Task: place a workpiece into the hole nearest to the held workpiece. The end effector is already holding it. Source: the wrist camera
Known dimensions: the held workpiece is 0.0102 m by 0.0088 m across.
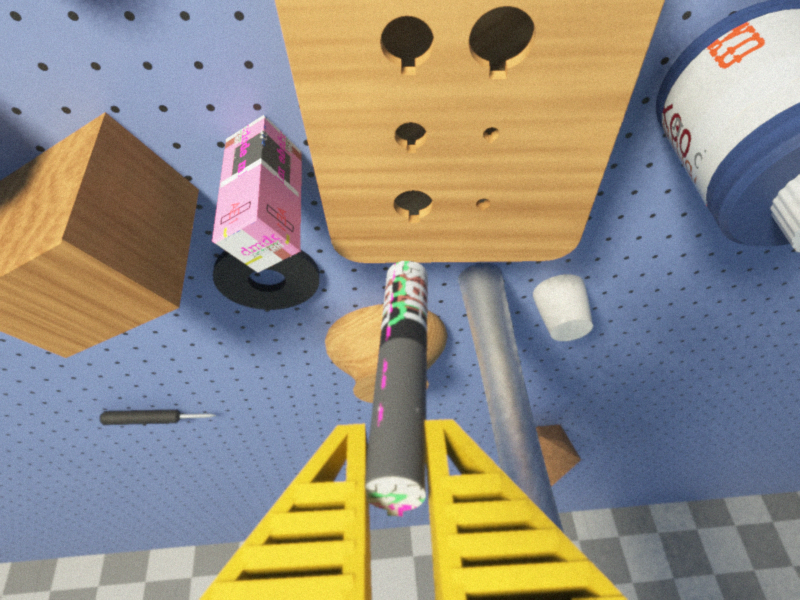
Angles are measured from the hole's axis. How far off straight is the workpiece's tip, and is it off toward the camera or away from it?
16°, away from the camera
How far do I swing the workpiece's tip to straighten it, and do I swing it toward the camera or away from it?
16°, toward the camera
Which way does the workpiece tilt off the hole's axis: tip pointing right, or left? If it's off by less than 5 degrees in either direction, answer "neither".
neither
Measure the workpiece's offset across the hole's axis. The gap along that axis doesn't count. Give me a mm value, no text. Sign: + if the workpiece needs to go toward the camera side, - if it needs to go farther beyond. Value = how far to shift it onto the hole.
-4.7
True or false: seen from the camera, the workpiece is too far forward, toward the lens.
True
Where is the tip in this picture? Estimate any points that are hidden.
(407, 277)
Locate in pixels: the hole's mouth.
(410, 135)
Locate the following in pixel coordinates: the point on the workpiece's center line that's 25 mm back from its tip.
(402, 363)
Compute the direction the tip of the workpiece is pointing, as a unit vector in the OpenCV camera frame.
[0.05, -0.64, 0.77]
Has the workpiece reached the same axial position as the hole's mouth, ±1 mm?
No
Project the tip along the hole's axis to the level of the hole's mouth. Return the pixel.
(410, 121)
